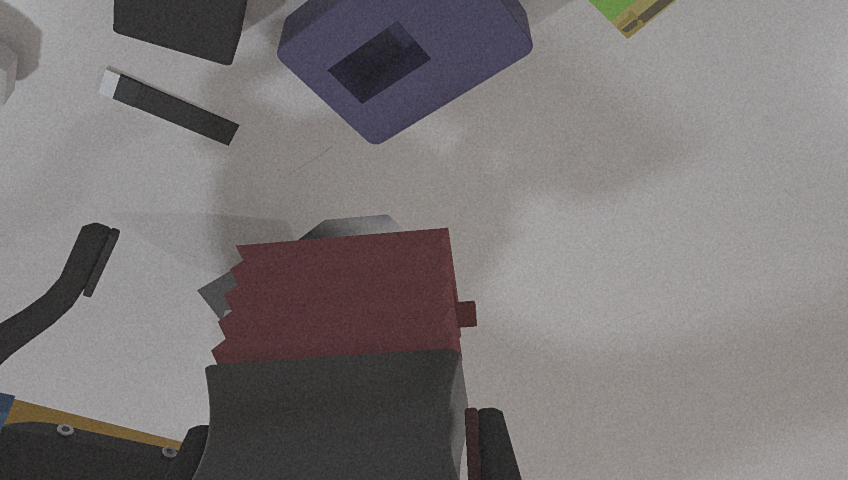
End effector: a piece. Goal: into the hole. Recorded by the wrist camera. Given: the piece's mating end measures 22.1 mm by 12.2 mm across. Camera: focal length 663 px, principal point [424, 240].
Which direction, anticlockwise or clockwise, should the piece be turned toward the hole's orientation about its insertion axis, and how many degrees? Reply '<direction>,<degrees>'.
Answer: anticlockwise,30
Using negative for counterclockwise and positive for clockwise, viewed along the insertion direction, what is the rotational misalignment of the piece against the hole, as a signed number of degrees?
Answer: +30°
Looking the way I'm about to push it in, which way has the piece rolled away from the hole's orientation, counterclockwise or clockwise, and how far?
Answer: Clockwise, 30°.
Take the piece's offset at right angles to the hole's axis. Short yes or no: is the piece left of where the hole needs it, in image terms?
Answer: Yes
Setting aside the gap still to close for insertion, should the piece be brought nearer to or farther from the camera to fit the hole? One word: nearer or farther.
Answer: farther
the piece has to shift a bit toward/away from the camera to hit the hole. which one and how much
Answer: away, 1.6 mm
